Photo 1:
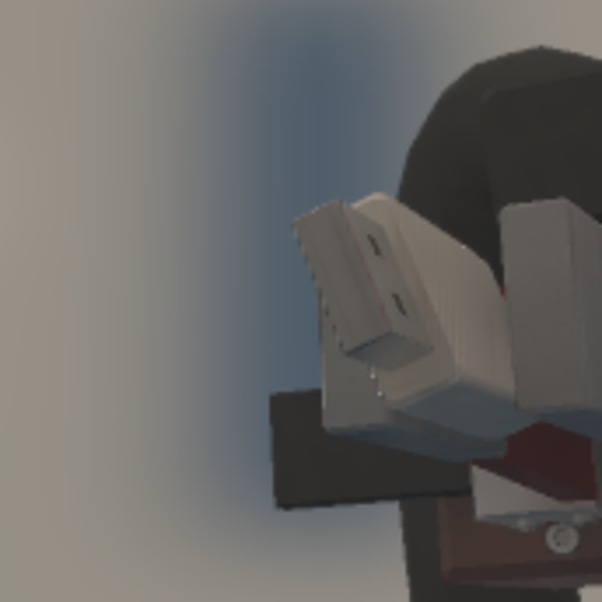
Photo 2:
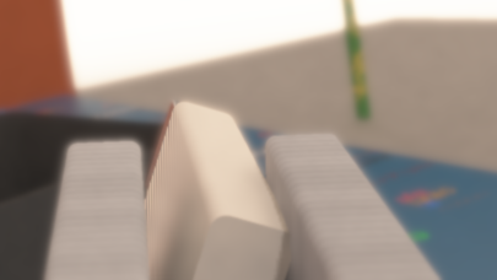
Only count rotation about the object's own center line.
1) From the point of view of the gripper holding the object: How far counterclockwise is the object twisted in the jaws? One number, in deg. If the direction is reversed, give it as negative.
-19
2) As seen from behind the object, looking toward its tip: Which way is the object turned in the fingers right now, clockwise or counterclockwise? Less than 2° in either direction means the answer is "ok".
Clockwise
